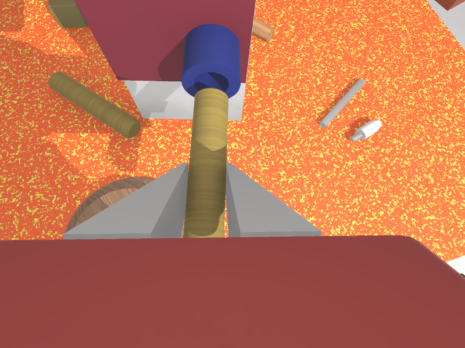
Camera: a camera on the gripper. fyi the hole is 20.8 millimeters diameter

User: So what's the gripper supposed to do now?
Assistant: Move the held round peg 0.5 mm left and 2.3 mm to the near side. Then push it straight in.
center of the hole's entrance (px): (211, 84)
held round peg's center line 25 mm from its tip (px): (209, 133)
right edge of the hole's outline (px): (228, 85)
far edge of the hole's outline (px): (210, 95)
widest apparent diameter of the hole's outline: 36 px
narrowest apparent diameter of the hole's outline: 23 px
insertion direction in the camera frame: [0.00, -0.94, 0.35]
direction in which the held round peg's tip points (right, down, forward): [0.02, -0.94, 0.35]
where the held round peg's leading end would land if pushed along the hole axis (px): (212, 86)
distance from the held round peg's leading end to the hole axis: 2.3 mm
